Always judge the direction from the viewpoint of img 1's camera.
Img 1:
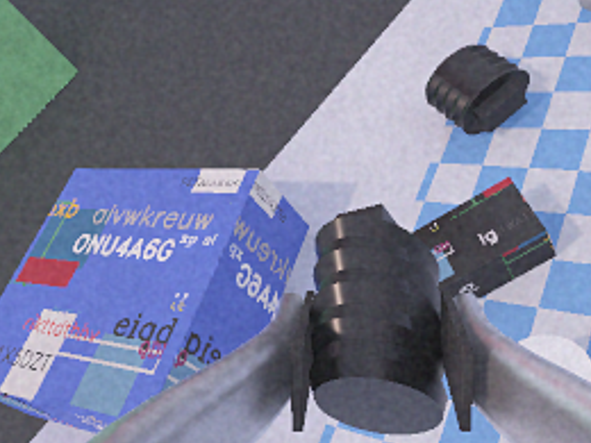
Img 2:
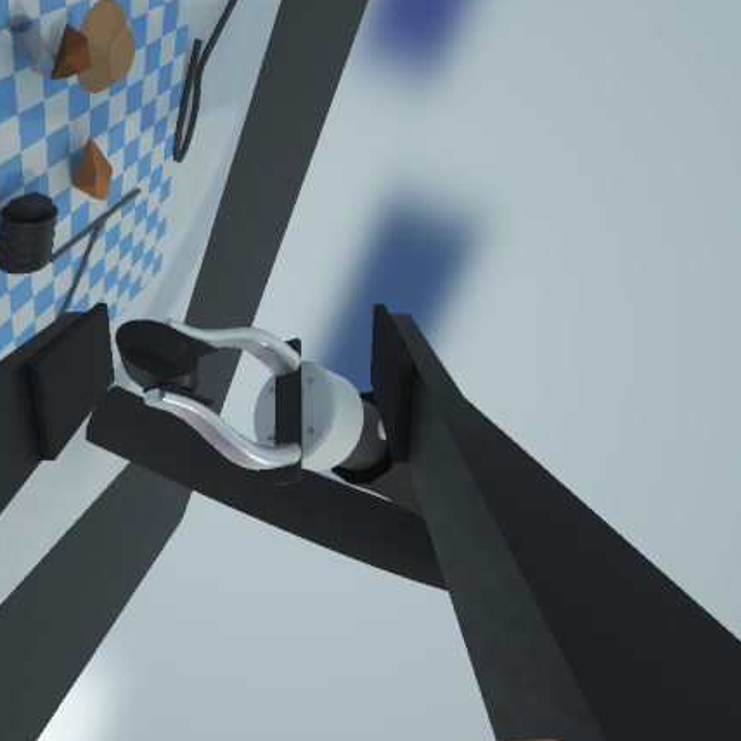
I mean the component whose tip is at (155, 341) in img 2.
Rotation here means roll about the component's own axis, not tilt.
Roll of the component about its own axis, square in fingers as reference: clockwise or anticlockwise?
anticlockwise

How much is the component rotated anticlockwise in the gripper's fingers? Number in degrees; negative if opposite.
24
